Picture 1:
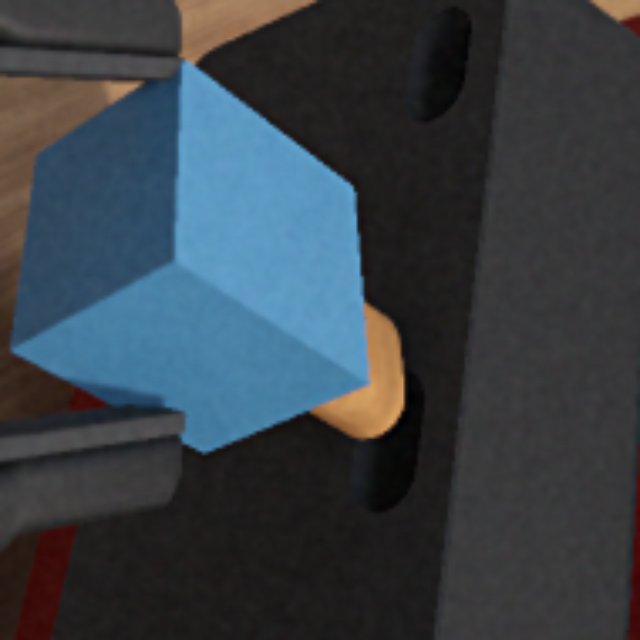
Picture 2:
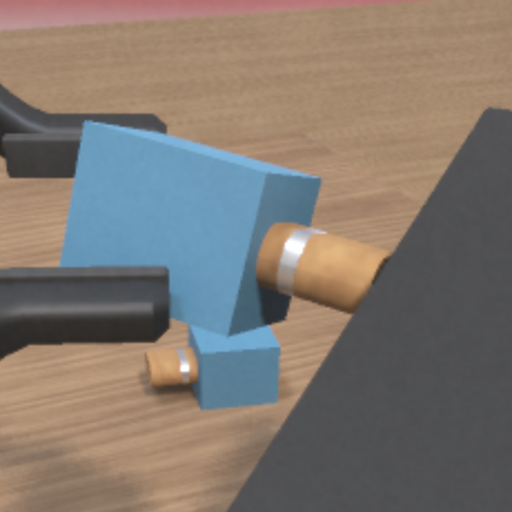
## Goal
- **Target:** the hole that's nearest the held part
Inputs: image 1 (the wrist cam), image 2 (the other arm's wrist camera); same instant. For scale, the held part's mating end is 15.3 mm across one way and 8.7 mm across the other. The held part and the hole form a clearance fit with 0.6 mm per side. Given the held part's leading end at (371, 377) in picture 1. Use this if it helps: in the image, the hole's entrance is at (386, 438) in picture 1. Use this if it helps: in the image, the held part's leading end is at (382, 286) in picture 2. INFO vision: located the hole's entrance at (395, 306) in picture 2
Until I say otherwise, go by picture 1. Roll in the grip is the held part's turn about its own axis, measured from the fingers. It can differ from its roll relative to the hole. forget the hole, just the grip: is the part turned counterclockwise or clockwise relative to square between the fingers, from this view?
counterclockwise

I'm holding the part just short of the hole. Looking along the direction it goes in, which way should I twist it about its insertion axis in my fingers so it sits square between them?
Clockwise

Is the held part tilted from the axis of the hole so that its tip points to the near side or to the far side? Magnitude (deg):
Far side, 3°

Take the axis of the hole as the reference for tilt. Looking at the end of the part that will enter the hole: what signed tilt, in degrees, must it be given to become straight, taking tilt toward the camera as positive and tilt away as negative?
3°
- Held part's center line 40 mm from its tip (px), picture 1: (112, 211)
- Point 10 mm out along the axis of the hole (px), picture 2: (322, 293)
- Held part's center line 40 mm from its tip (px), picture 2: (124, 207)
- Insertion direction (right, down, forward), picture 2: [0.94, 0.23, -0.25]
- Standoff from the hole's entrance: 3 mm

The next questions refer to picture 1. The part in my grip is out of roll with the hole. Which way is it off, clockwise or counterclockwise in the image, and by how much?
Counterclockwise, by 18°.
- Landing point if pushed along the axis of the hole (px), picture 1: (392, 386)

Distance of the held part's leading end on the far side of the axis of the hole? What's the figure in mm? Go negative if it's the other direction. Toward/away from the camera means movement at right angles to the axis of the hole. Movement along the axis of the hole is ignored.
2

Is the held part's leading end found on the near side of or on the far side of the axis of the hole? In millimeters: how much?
Far side, 2 mm
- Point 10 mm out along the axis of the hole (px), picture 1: (321, 411)
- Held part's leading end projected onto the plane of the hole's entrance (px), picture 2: (406, 290)

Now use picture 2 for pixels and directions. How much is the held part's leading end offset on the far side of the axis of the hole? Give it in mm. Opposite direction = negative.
6

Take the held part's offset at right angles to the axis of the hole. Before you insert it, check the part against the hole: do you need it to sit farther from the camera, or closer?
Closer
